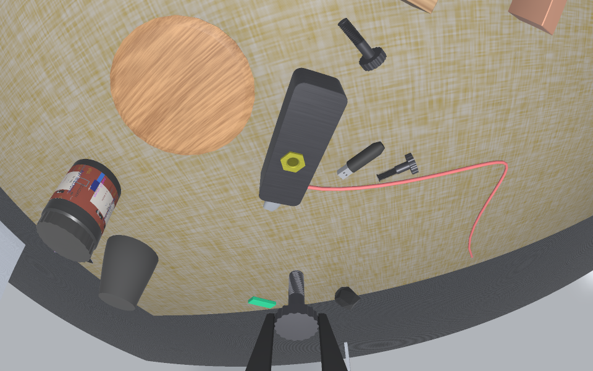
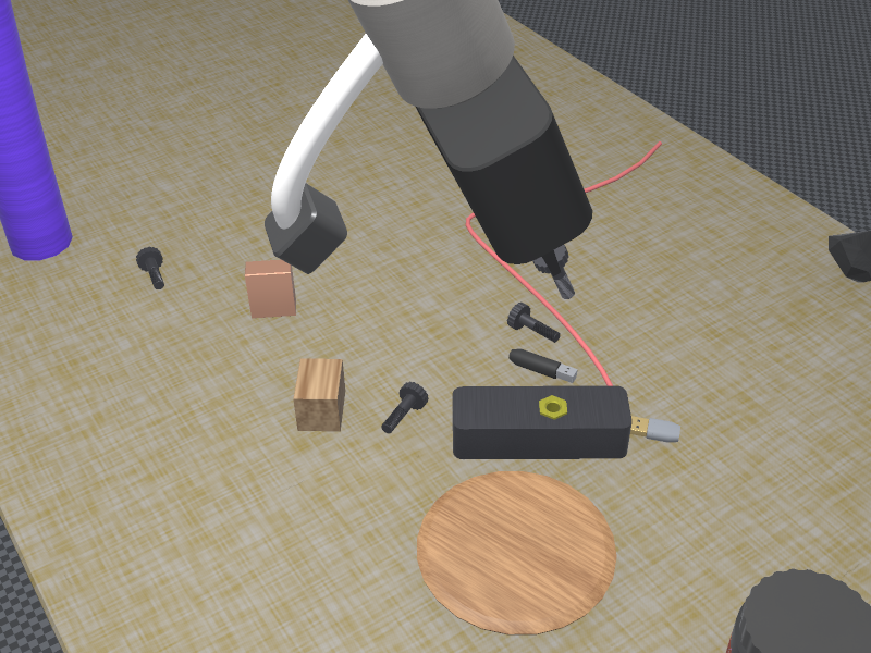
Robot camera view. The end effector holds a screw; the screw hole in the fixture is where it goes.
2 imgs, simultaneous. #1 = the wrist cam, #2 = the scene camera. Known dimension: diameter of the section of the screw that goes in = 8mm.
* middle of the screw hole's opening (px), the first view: x=293, y=162
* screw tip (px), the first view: x=296, y=275
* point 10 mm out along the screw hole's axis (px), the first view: x=293, y=171
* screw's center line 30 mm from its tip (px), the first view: x=296, y=316
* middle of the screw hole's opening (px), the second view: x=553, y=406
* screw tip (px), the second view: x=568, y=294
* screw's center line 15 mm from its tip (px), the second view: x=560, y=277
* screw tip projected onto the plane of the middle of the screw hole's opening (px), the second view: x=558, y=406
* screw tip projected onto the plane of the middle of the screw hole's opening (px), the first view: x=291, y=166

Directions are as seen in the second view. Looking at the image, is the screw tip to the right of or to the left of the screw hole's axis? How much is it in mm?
right, 3 mm

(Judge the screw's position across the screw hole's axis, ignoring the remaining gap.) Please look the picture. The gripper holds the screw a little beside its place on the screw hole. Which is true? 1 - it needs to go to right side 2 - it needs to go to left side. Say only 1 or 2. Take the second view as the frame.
2

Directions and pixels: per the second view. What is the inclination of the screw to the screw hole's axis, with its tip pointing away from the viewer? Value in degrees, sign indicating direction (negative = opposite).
12

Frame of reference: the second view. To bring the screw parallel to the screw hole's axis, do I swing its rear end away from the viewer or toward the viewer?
away

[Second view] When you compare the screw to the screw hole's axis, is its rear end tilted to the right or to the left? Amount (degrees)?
left, 20 degrees

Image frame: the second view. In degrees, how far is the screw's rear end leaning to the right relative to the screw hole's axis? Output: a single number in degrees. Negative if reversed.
-20

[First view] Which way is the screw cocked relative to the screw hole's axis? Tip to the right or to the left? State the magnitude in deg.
right, 1 degree
